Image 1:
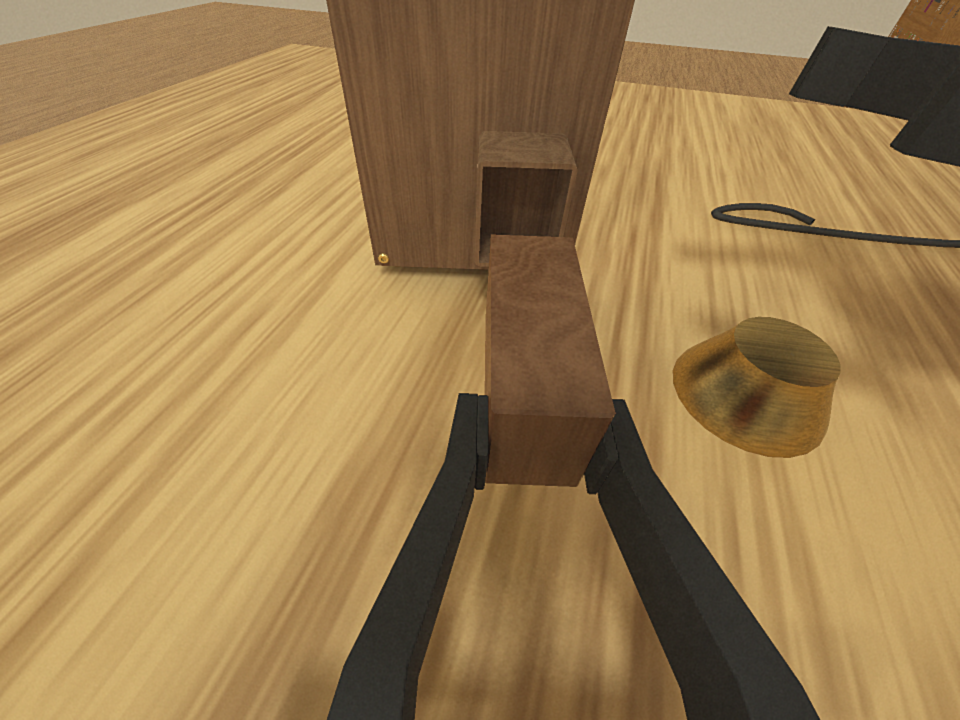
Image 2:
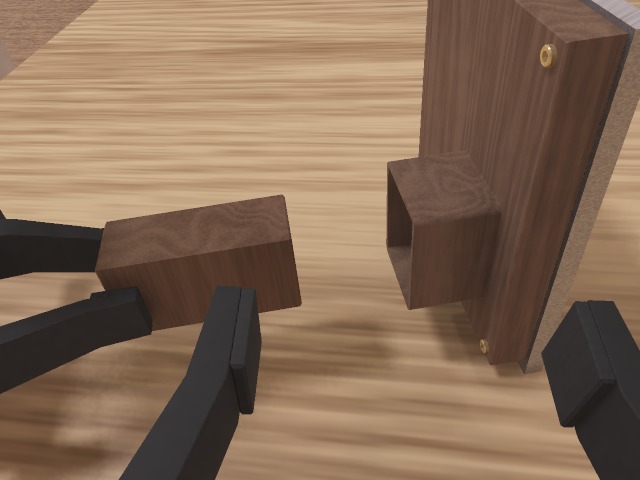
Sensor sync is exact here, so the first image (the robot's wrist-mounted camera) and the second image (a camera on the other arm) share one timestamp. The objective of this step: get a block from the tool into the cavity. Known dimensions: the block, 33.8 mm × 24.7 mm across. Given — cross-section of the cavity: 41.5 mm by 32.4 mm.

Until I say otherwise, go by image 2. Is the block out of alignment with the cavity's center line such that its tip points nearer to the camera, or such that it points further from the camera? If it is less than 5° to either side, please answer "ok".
ok
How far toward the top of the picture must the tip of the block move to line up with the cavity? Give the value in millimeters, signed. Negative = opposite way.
-1.1
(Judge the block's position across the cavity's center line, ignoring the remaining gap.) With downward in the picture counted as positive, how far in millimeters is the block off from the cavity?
-1.1 mm
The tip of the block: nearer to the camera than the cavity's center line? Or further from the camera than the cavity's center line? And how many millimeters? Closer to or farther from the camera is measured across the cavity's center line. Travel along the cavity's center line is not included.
0.1 mm further
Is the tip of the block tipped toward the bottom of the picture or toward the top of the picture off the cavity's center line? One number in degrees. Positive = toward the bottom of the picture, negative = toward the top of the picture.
0
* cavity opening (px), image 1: (521, 220)
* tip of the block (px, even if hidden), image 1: (524, 279)
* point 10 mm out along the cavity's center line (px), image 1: (522, 234)
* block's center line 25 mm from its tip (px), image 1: (529, 332)
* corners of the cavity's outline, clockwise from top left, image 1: (482, 166), (572, 169), (552, 265), (478, 262)
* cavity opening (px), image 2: (398, 236)
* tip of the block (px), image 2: (293, 250)
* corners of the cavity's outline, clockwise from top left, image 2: (388, 166), (412, 222), (408, 306), (387, 247)
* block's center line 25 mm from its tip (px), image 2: (225, 261)
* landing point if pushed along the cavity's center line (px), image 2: (397, 234)
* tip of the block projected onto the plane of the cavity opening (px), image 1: (519, 218)
